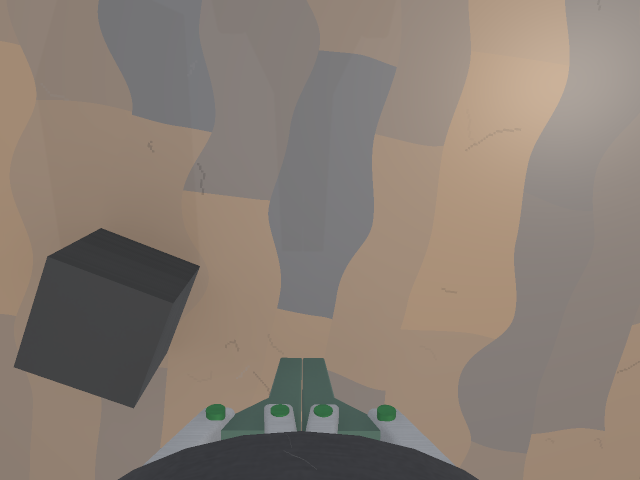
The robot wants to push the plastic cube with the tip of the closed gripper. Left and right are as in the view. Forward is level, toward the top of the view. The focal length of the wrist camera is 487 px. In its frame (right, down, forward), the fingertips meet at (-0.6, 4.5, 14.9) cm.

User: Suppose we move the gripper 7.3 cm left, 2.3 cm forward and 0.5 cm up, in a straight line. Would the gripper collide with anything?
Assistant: Yes

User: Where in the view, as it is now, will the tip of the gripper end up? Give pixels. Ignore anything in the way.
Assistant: (40, 323)

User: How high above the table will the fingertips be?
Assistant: 2.6 cm

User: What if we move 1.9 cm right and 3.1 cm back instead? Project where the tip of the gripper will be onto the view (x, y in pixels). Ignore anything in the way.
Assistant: (360, 471)

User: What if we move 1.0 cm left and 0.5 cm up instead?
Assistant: (266, 395)
